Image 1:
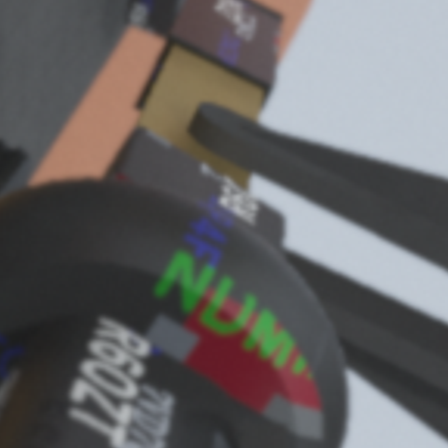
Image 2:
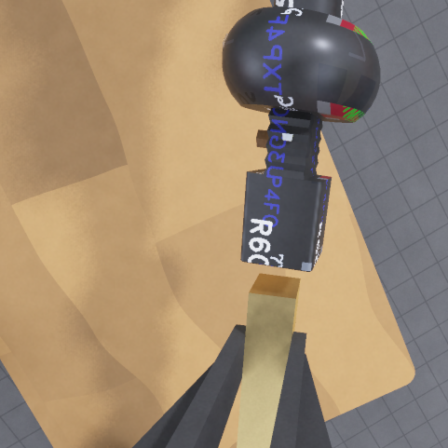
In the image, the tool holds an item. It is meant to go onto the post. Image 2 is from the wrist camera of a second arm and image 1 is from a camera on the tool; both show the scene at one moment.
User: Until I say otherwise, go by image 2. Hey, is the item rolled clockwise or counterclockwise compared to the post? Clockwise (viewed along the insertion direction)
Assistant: clockwise
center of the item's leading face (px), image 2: (284, 255)
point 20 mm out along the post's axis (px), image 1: (156, 251)
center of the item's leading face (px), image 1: (177, 224)
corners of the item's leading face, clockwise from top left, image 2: (239, 261), (262, 242), (322, 251), (311, 272)
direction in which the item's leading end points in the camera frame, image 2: [-0.12, 0.94, 0.31]
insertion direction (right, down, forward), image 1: [0.03, -0.36, 0.93]
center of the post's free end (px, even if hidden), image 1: (169, 208)
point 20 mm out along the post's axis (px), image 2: (282, 223)
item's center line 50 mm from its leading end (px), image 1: (138, 363)
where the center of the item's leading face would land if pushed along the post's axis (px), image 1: (183, 203)
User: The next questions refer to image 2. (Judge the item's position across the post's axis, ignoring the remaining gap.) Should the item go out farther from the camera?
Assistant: Yes
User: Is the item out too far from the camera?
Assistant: No
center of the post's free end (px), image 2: (276, 285)
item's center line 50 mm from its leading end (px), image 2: (302, 78)
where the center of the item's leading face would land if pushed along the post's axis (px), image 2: (281, 287)
